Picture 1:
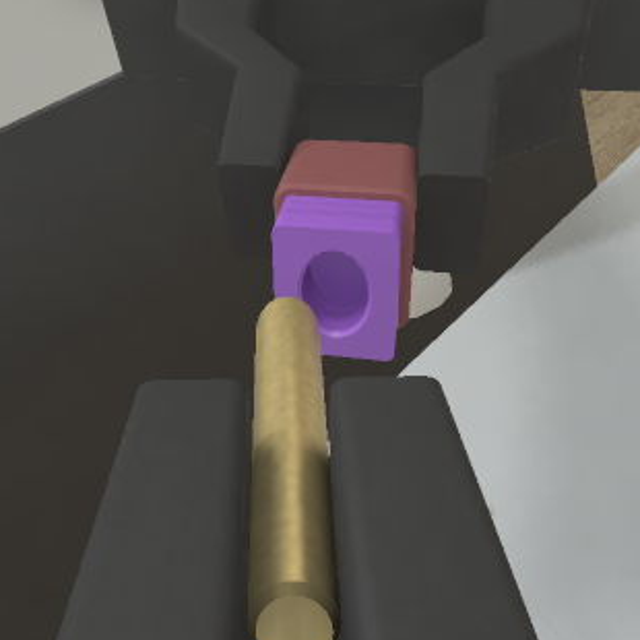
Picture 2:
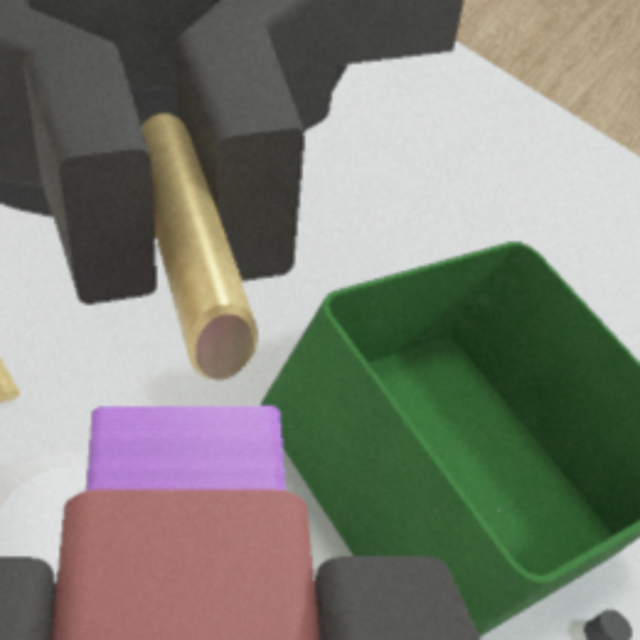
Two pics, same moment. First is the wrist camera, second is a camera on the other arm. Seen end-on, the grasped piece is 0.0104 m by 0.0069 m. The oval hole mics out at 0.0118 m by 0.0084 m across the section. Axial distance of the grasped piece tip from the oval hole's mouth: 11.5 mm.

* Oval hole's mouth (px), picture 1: [334, 295]
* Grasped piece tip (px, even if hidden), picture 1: [287, 330]
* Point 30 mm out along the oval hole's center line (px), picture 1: [291, 482]
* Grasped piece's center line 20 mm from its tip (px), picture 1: [290, 481]
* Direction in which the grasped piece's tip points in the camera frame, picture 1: [0.02, -0.50, 0.87]
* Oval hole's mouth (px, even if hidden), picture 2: [185, 468]
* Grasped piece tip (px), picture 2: [224, 348]
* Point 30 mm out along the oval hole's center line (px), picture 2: [185, 232]
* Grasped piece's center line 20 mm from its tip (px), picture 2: [183, 217]
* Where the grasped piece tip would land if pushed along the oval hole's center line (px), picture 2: [228, 451]
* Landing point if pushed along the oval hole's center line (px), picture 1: [304, 274]

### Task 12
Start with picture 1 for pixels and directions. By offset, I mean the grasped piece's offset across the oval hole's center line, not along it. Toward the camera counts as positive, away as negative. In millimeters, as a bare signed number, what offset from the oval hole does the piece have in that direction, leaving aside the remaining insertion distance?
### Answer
1.8

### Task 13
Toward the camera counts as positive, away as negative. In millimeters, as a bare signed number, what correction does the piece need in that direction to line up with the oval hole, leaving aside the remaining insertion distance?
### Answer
-1.8

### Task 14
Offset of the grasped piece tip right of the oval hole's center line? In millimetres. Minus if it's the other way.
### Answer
-4.2

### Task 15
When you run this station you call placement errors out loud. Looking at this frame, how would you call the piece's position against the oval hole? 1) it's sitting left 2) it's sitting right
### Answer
1

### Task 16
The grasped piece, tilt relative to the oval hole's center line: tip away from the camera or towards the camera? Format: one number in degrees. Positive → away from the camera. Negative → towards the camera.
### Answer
-1

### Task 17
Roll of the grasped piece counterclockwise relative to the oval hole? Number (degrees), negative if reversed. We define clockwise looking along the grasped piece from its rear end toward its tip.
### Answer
-1

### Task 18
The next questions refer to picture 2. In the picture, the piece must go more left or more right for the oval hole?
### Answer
More left
